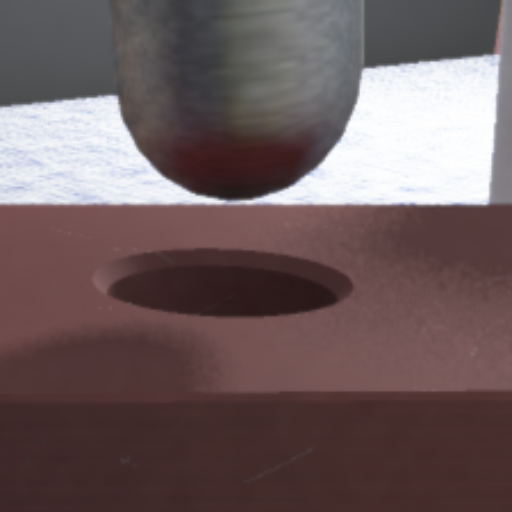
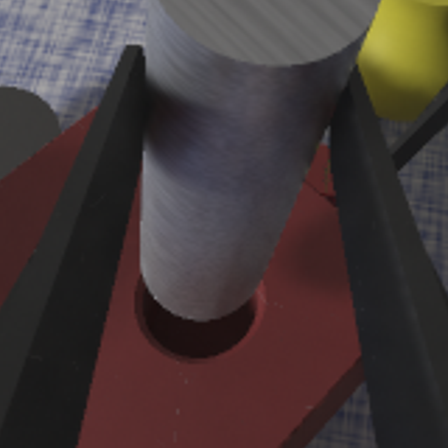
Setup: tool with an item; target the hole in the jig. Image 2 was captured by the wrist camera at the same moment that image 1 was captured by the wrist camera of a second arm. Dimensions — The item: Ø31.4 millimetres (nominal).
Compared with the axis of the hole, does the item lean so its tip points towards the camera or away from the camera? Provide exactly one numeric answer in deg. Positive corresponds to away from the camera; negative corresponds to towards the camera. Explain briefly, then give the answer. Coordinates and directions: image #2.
Tip at (199, 273)
50 mm back along its center line: (215, 201)
If it were straight, that would be at (194, 189)
The difference has a component of 13.1 px towards the camera
At about 4.22 px/mm, that's 13.1 / 4.22 = 3.1 mm
Its rear end leans asin(3.1 / 50) = 4° that way, so its tip points away from the camera
Final answer: 4
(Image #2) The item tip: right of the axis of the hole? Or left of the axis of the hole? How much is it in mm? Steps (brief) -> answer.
Tip at (199, 273), hole at (200, 297)
Gap along the axis ≈ 11.7 mm
Pushed straight in, it lands at (200, 289)
Its miss has a component of 0.9 px right
Scale that way ≈ 3.66 px/mm
Offset = 0.9 / 3.66 = 0.2 mm
Final answer: Right, 0.2 mm
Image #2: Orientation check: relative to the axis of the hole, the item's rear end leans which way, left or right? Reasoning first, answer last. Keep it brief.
Tip at (199, 273)
50 mm back along its center line: (215, 201)
If it were straight, that would be at (194, 189)
The difference has a component of 20.4 px right
At about 4.67 px/mm, that's 20.4 / 4.67 = 4.4 mm
Its rear end leans asin(4.4 / 50) = 5° that way, so its tip points left
Final answer: Right
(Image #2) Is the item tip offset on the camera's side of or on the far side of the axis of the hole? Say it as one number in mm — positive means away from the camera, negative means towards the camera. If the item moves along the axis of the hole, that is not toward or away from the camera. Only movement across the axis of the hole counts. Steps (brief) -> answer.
Image #2: tip at (199, 273), hole at (200, 297)
Image #1: tip at (241, 195), hole at (222, 280)
Let g be the gap along the axis, d the offset away from image #2's camera, and s the offset to the right in image #2
s ≈ 0.2 mm
In image #2 it looks 6.1 mm out along the axis: 0.33 g + 0.94 d = 6.1
In image #1 it looks 10.9 mm out along the axis: 0.97 g - 0.13 d - 0.22 s = 10.9
Solving: g = 11.6 mm, d = 2.4 mm
Final answer: 2.4
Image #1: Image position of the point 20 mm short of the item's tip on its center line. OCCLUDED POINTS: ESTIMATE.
(236, 31)
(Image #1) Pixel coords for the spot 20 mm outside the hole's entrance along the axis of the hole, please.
(231, 126)
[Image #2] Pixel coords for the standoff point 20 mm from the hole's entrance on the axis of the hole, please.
(198, 271)
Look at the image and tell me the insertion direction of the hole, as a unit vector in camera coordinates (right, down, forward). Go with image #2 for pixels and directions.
[-0.05, 0.55, 0.83]
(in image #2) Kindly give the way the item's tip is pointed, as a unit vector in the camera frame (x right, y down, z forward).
[-0.14, 0.50, 0.85]
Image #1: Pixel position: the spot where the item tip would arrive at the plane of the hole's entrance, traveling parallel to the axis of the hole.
(236, 283)
